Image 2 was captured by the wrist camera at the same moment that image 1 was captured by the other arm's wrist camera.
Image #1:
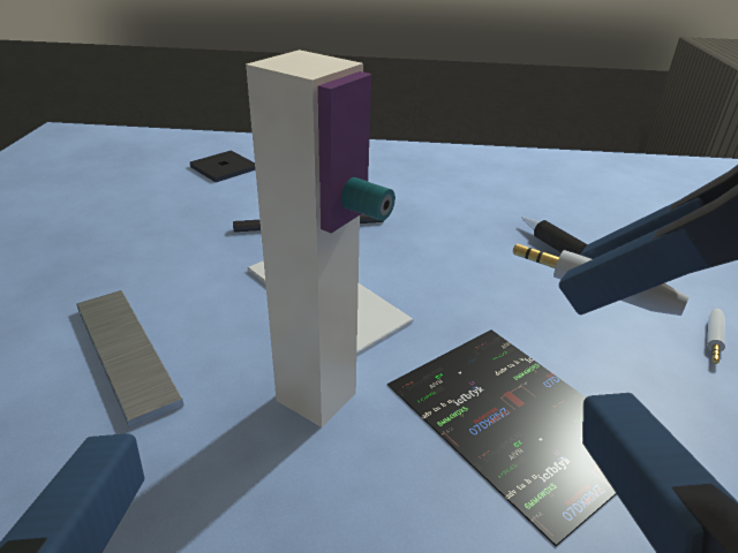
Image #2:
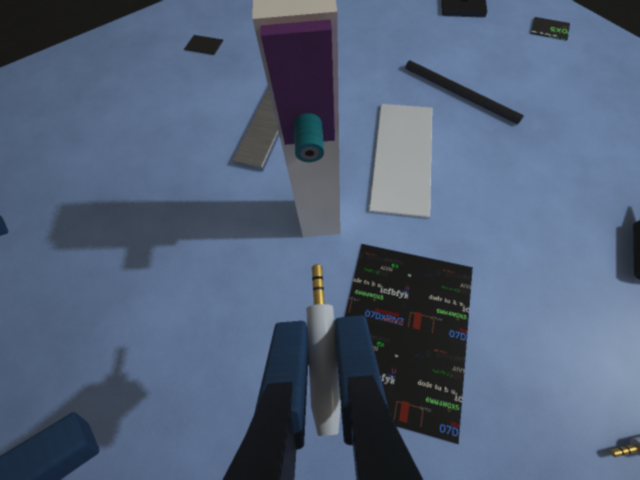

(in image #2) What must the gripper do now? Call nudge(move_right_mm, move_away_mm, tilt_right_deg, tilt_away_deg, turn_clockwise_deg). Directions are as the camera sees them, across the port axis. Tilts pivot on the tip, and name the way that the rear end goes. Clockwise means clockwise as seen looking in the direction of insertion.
nudge(0.0, 0.1, 0, 0, 0)

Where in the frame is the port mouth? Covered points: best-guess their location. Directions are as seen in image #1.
(386,205)

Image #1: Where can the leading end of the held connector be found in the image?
(514,248)

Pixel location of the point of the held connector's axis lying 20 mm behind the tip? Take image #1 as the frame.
(579,270)

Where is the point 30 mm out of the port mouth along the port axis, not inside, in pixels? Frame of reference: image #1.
(465,232)

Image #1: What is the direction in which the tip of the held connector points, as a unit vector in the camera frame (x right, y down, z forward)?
[-0.82, -0.34, 0.46]

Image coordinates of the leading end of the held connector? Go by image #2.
(316,265)

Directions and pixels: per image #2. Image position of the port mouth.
(309,153)

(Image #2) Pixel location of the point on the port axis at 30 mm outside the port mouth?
(314,221)

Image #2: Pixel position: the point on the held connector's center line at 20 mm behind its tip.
(320,327)

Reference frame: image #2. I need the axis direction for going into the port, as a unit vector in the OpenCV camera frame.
[-0.07, -0.89, 0.45]

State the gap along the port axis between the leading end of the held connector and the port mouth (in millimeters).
46.3

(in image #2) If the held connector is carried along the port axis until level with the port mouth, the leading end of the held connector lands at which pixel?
(309,153)

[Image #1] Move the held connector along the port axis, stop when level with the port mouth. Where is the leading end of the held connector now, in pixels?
(386,205)

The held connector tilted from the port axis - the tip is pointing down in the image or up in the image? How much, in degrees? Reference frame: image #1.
0.2° down
